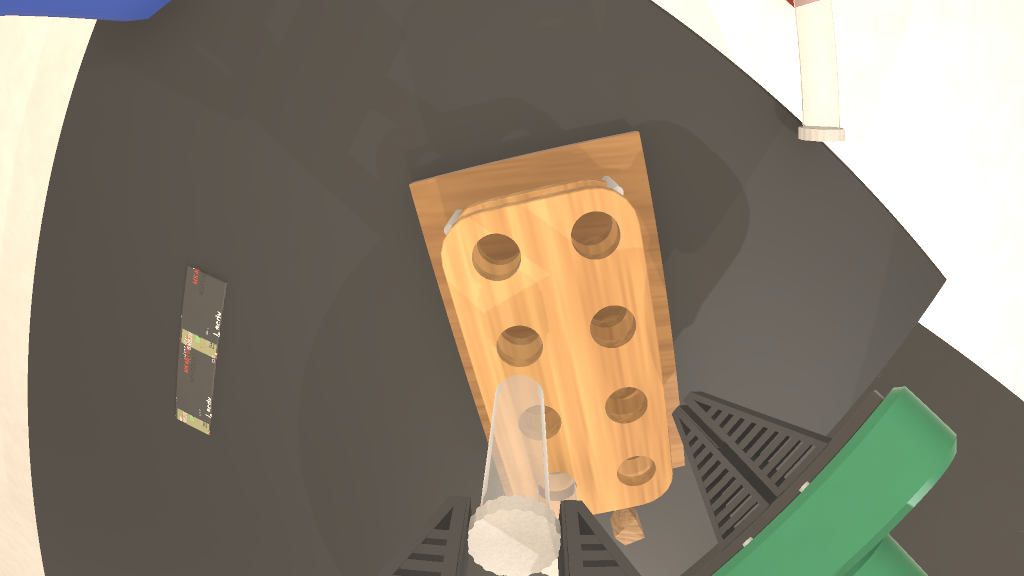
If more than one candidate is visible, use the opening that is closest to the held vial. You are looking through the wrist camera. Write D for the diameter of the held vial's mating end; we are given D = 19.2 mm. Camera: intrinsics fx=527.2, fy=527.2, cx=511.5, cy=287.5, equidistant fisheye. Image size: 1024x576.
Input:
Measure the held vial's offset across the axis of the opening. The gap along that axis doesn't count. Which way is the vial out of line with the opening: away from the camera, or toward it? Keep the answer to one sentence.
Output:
It is out of line away from the camera.

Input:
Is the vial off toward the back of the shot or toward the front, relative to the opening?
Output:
Toward the back

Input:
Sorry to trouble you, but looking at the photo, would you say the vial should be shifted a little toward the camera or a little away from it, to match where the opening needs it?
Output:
toward

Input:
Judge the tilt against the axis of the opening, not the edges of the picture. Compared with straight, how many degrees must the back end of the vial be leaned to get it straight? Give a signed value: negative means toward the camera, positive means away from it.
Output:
+6°

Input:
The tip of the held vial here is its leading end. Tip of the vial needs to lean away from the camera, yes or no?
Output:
No
